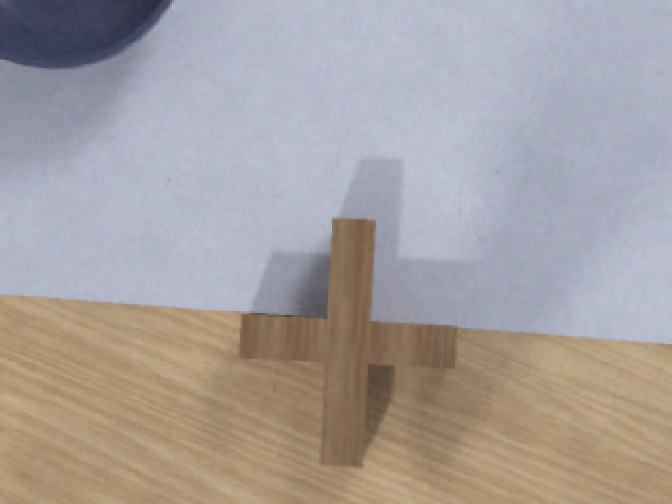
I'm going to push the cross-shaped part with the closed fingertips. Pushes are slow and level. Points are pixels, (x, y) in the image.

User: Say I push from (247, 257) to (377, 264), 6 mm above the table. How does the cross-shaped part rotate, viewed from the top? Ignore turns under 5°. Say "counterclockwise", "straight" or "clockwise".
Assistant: clockwise
